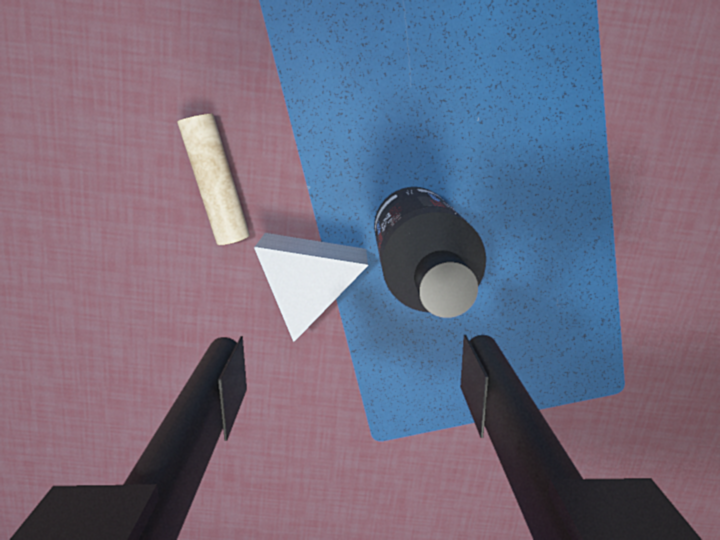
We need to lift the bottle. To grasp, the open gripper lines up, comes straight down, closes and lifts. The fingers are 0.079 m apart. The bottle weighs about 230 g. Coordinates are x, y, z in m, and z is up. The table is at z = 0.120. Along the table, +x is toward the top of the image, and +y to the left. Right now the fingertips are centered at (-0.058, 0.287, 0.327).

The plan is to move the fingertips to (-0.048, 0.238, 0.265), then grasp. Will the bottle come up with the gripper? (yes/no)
yes

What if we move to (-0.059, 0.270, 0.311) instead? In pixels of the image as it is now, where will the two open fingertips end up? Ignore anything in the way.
(295, 345) and (493, 343)

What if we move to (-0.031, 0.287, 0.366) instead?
(208, 343) and (498, 341)

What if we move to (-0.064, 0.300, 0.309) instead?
(222, 354) and (418, 352)

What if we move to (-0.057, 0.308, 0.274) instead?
(221, 307) and (390, 306)

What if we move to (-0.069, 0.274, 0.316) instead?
(285, 375) and (485, 373)

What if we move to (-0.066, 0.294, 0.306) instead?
(239, 356) and (431, 354)

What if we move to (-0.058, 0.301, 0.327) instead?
(204, 363) and (421, 361)

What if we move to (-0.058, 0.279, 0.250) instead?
(291, 291) and (444, 290)
